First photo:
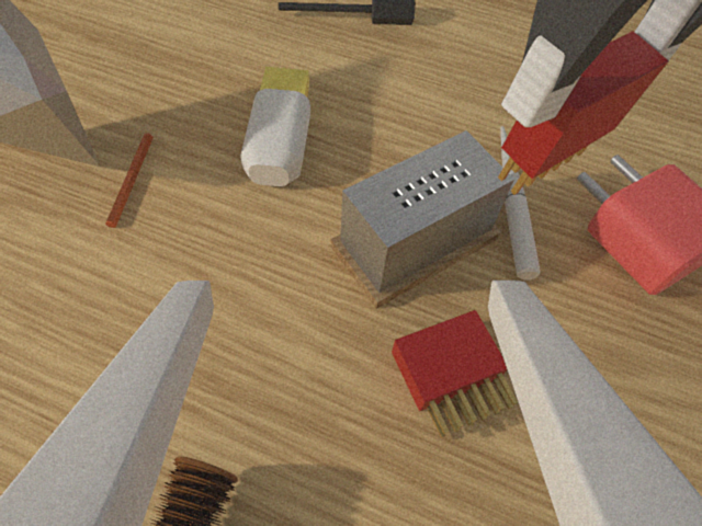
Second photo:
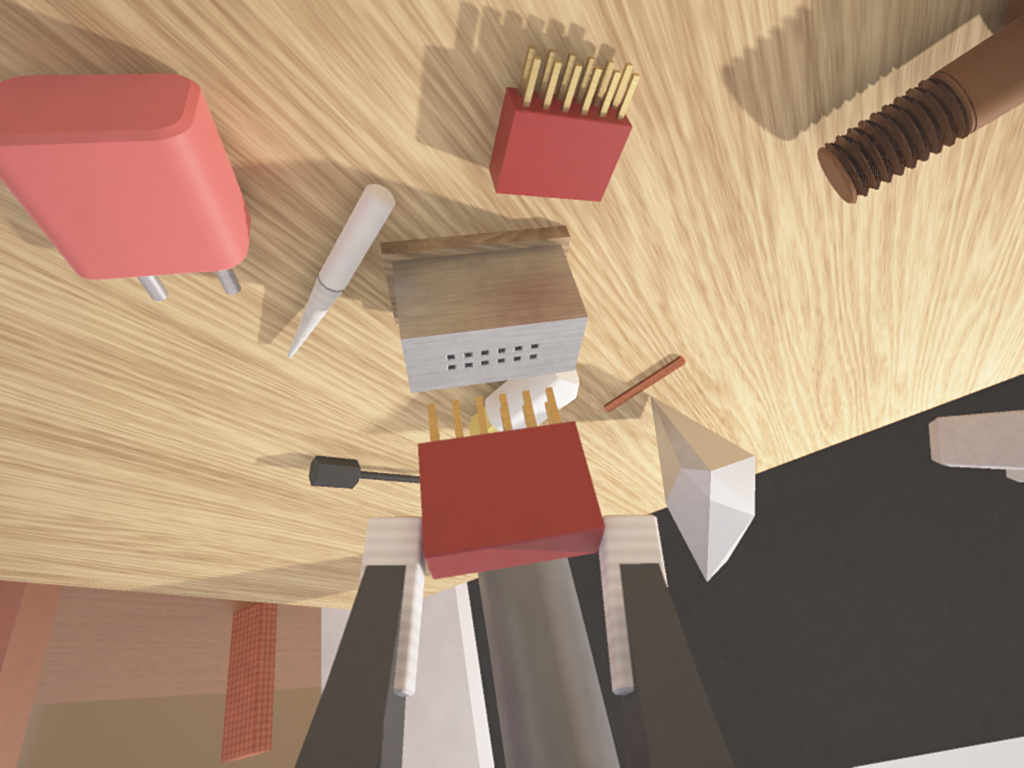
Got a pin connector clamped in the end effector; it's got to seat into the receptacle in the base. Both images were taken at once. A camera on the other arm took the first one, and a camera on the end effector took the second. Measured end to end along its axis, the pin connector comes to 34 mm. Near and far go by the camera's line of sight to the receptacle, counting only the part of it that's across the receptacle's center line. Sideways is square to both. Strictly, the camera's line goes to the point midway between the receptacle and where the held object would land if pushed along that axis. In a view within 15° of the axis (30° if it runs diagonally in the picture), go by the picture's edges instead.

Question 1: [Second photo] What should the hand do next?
Swing the pin connector's back end 5° farther from the camera, pivoting on its leading end. Twist it 3° clockwise, as seen from its back end. Move the pin connector 3.1 mm right and 30.7 mm farther from the camera. Then slide it straight in.
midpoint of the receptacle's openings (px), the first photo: [431, 183]
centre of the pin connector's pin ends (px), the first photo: [540, 165]
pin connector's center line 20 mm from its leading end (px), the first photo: [576, 113]
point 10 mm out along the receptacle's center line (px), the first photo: [436, 164]
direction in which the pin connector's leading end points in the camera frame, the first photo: [-0.12, 0.47, 0.88]
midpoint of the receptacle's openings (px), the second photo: [493, 357]
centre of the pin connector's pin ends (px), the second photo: [491, 404]
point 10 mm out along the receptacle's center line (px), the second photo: [499, 384]
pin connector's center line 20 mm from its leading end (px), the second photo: [505, 485]
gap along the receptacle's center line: 34.7 mm
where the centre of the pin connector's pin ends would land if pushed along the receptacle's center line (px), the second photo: [467, 290]
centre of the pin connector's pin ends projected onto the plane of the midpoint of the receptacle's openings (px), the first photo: [505, 236]

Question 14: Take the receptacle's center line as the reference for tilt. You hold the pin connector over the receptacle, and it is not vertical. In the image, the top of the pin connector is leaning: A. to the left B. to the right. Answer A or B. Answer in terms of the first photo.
B
